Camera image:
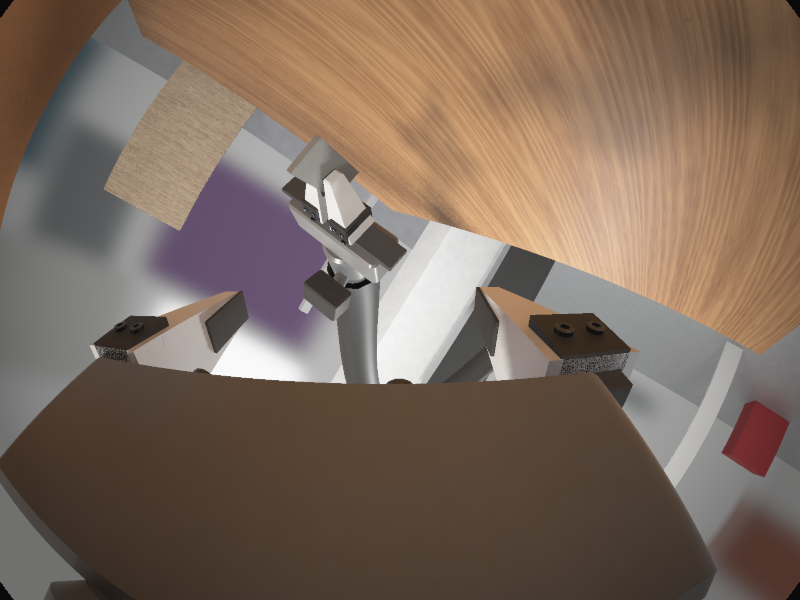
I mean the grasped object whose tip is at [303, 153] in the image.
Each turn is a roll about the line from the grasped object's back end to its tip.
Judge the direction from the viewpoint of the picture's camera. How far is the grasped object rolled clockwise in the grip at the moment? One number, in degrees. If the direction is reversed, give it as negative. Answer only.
6.9
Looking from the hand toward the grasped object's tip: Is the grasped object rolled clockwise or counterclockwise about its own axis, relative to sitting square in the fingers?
Counterclockwise
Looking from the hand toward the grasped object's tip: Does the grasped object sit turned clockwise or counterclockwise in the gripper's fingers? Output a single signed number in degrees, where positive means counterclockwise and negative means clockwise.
6.9
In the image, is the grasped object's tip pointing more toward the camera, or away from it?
Toward
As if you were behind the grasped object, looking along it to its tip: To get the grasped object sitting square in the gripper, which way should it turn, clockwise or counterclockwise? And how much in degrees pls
6.9° clockwise
